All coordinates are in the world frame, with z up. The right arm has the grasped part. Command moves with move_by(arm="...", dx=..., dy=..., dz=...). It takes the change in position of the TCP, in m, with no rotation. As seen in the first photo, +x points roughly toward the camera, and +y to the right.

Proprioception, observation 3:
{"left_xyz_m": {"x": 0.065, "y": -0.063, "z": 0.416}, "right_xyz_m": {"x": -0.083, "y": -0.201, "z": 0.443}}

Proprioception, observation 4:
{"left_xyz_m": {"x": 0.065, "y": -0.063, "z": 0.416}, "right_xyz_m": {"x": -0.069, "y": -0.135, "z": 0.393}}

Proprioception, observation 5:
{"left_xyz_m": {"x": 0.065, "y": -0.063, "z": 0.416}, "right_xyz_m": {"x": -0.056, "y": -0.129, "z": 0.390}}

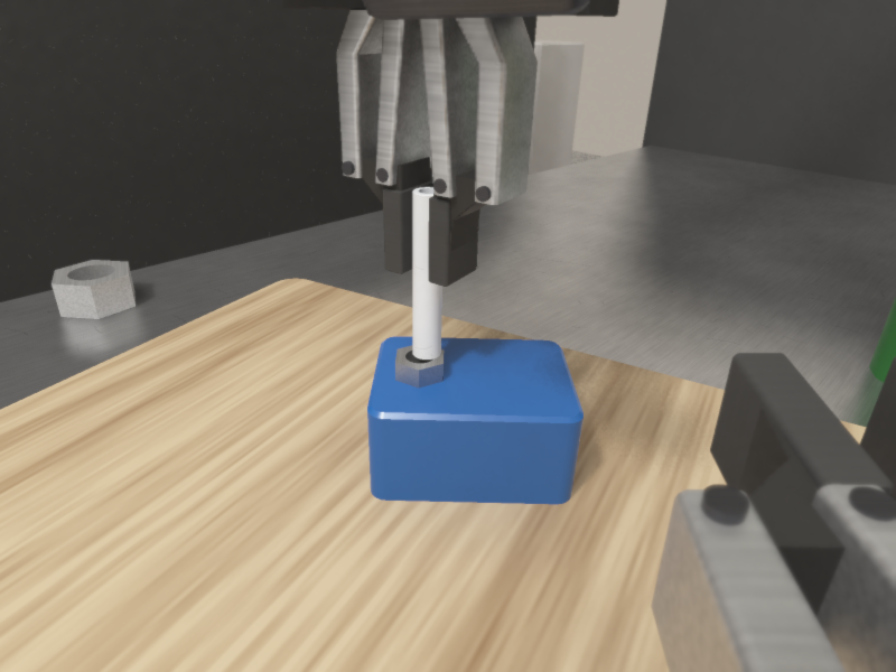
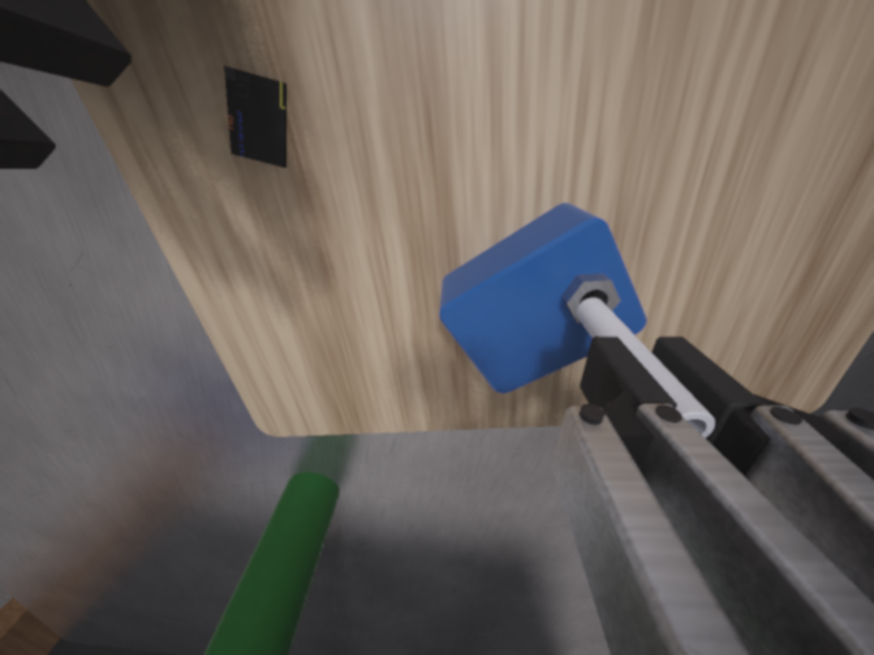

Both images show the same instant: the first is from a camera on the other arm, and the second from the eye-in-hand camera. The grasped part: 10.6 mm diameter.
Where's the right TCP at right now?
{"x": -0.056, "y": -0.129, "z": 0.390}
